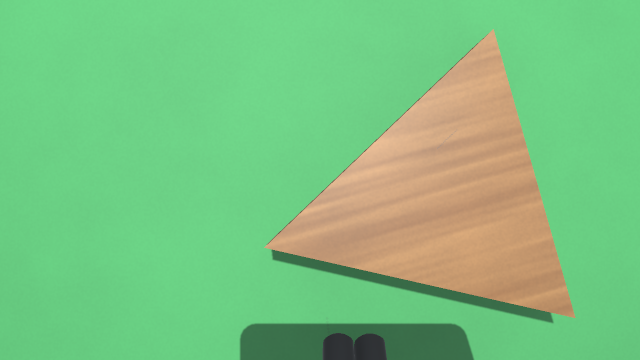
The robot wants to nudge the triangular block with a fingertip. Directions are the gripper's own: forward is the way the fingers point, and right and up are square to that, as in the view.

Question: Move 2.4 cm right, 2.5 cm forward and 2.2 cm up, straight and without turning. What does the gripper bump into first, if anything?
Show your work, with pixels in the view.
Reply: Path of the gripper's tip: [352, 356] to [441, 227]
Height above the table: 1.2 cm to 0.5 cm
After 1.6 cm, a finger hits the triangular block at [413, 280].
Answer: The triangular block

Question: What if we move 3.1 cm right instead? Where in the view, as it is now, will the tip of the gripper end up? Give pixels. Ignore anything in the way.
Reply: [472, 357]
